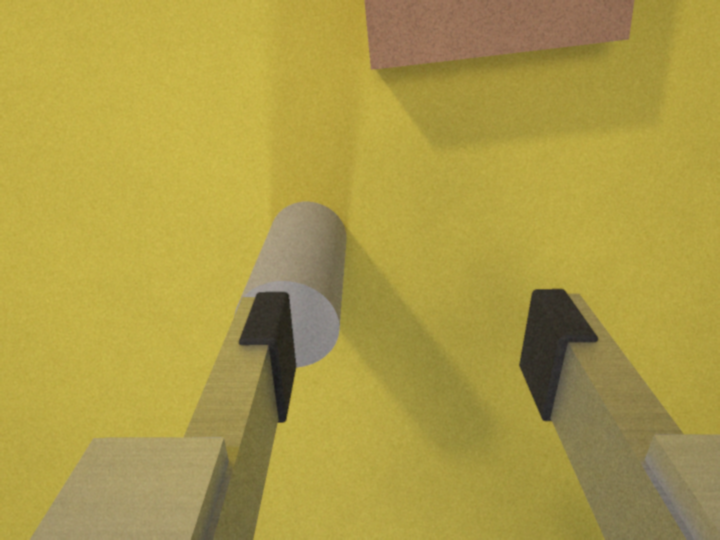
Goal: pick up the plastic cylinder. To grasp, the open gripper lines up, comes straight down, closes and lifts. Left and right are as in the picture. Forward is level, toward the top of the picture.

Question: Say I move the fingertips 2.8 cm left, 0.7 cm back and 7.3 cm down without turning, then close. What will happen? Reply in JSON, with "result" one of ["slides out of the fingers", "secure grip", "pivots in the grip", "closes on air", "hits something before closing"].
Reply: {"result": "slides out of the fingers"}

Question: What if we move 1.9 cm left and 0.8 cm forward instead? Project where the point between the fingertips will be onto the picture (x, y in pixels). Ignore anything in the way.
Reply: (332, 304)

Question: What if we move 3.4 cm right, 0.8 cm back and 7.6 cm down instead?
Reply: (479, 234)

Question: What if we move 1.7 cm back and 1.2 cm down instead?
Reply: (402, 353)

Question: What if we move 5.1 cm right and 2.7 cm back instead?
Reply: (587, 410)
